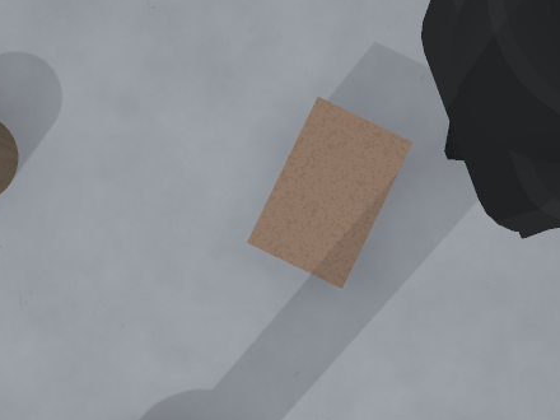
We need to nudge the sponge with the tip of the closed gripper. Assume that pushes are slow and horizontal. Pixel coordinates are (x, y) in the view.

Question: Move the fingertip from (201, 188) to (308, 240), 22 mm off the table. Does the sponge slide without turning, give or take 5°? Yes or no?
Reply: No
